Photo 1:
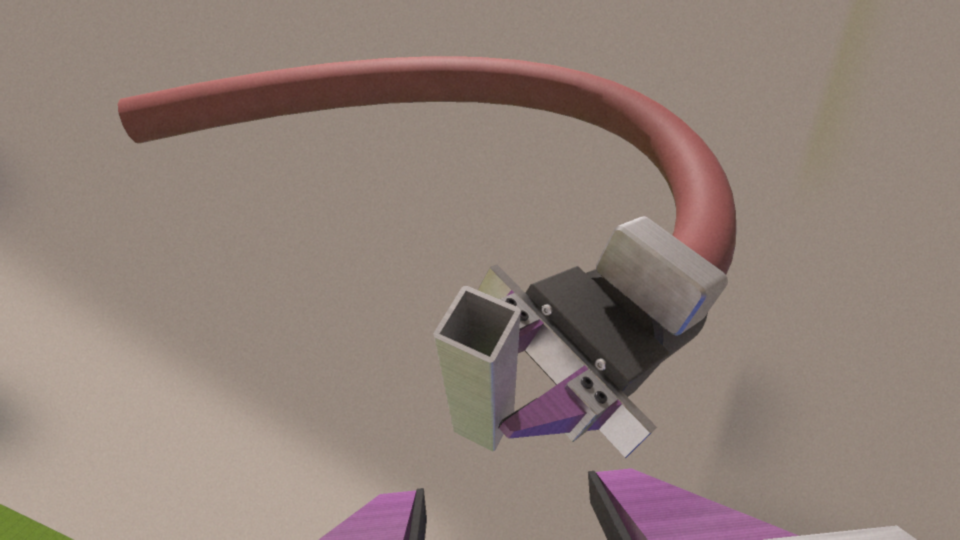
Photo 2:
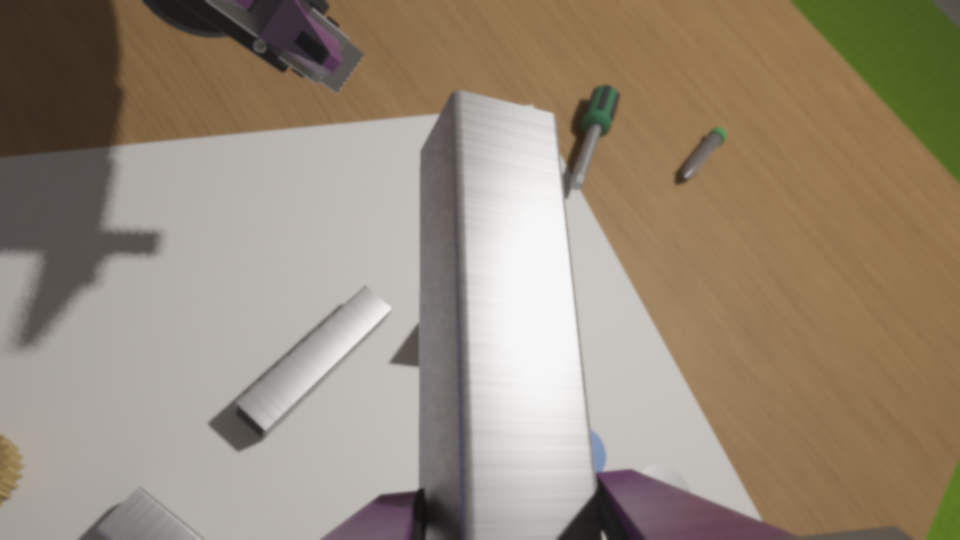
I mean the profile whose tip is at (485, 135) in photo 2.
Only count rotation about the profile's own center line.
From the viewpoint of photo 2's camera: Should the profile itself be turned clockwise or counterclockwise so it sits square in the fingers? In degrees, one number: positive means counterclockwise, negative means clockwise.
23.3

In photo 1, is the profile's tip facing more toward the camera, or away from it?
Toward

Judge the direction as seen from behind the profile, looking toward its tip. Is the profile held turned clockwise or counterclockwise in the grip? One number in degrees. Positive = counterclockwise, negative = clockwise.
-23.3

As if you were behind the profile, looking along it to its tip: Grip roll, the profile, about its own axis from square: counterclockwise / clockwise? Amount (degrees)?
Clockwise, 23.3 deg

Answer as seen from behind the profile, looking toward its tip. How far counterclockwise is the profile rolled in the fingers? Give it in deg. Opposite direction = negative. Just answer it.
-23.3
